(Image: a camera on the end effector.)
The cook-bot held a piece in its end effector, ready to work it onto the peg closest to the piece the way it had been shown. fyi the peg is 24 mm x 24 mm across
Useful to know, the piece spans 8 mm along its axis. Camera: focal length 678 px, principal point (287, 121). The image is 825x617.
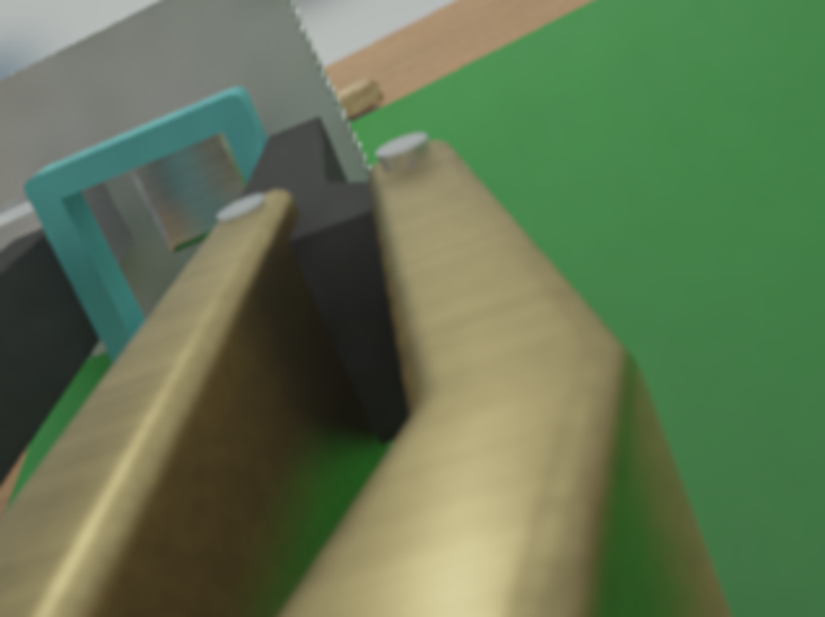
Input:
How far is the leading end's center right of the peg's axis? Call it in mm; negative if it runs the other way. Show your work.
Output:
Leading end at (187, 227), peg at (193, 188)
Gap along the axis ≈ 28.4 mm
Pushed straight on, it lands at (217, 180)
Its miss has a component of 24.2 px right
Scale that way ≈ 4.64 px/mm
Offset = 24.2 / 4.64 = 5.2 mm
=> +5.2
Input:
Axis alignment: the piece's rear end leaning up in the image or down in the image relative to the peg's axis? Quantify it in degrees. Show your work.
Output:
Leading end at (187, 227)
10 mm back along its center line: (176, 250)
If it were straight, that would be at (173, 250)
The difference has a component of 0.0 px up in the image
At about 5.99 px/mm, that's 0.0 / 5.99 = 0.0 mm
Its rear end leans asin(0.0 / 10) = 0° that way
=> 0 degrees
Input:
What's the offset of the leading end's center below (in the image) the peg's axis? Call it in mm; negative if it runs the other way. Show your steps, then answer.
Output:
Leading end at (187, 227), peg at (193, 188)
Gap along the axis ≈ 28.4 mm
Pushed straight on, it lands at (217, 180)
Its miss has a component of 8.6 px up in the image
Scale that way ≈ 4.51 px/mm
Offset = 8.6 / 4.51 = 1.9 mm
=> -1.9
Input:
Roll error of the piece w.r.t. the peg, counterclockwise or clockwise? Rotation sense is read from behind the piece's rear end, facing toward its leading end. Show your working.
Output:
Across its leading end, its midline runs from (139, 126) to (233, 322)
Matched to the peg, that would run from (135, 128) to (237, 321)
So it's rolled about 2° clockwise
=> clockwise
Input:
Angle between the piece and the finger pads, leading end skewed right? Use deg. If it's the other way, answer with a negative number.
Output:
-2
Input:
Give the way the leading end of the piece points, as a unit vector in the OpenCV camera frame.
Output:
[0.04, -0.20, 0.98]
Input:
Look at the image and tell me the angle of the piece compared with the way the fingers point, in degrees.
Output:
2
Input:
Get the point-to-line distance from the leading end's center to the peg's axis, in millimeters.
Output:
5.6
